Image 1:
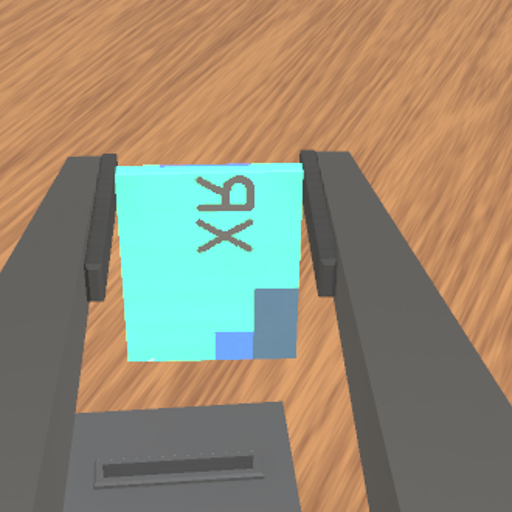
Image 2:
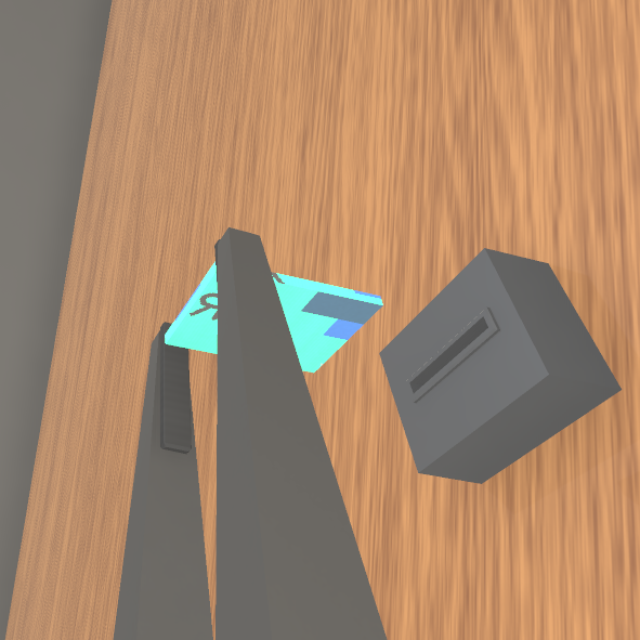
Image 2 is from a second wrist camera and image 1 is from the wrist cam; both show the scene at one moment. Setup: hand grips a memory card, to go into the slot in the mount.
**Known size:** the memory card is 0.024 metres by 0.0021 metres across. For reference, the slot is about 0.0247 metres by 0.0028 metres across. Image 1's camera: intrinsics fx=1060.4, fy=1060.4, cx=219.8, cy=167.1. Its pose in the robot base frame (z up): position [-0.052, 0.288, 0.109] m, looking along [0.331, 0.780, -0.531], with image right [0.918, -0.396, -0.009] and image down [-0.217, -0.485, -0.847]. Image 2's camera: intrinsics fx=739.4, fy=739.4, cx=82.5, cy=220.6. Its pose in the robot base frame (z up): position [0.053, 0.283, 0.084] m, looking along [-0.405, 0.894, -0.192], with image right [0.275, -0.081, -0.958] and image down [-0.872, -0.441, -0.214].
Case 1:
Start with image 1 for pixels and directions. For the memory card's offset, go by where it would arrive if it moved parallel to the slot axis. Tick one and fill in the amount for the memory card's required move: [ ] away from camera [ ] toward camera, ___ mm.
Away from camera, 5 mm
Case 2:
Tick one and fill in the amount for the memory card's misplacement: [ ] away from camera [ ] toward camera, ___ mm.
Toward camera, 5 mm
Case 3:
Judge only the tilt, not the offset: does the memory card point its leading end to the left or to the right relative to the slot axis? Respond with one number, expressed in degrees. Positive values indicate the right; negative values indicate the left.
0.0
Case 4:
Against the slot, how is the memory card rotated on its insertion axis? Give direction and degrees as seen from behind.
Clockwise 3.0°
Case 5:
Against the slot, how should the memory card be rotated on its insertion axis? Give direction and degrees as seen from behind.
Anticlockwise 3.0°
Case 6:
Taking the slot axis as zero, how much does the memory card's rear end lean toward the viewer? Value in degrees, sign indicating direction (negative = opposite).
0.0
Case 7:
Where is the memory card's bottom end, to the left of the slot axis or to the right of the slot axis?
Right
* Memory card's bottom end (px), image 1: [212, 356]
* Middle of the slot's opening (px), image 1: [178, 466]
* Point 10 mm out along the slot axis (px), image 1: [176, 422]
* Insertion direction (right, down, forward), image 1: [0.01, 0.85, 0.53]
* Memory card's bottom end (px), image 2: [346, 336]
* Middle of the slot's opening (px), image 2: [446, 356]
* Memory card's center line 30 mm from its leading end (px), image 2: [198, 306]
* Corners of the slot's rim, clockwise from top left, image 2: [409, 382], [483, 316], [488, 327], [413, 393]
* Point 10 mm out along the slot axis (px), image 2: [404, 348]
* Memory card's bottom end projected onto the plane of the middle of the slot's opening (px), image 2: [472, 362]
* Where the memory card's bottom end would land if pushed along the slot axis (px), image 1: [214, 488]
